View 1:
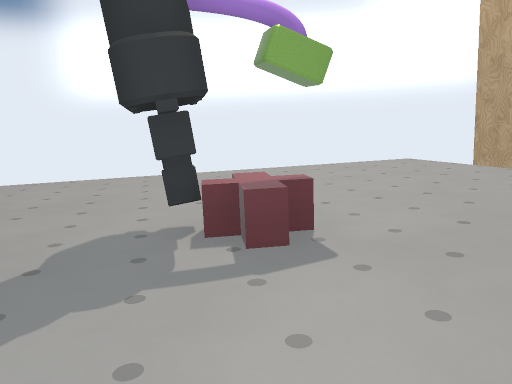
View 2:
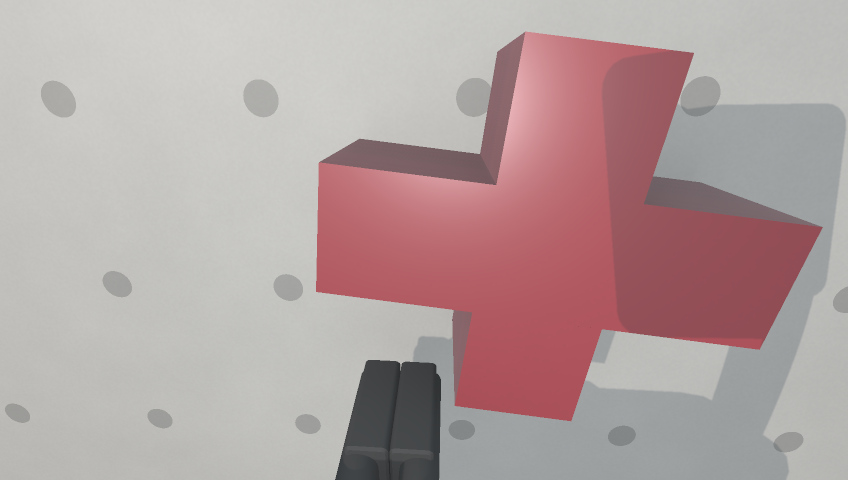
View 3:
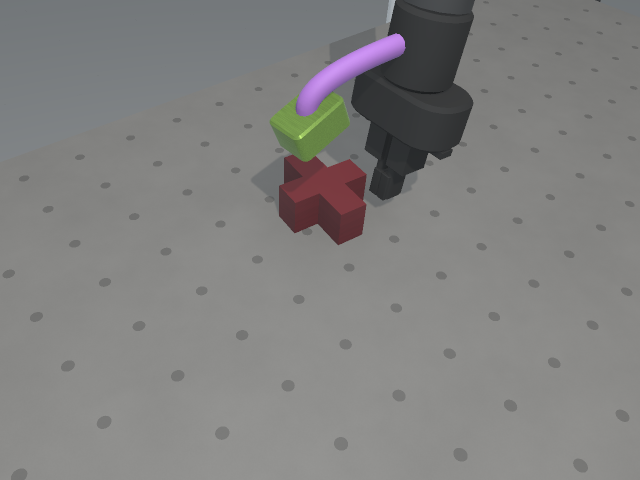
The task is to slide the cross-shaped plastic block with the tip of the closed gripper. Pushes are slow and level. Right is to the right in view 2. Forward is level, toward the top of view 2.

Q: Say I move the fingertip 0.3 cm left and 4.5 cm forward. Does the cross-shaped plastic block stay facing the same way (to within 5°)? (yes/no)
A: no
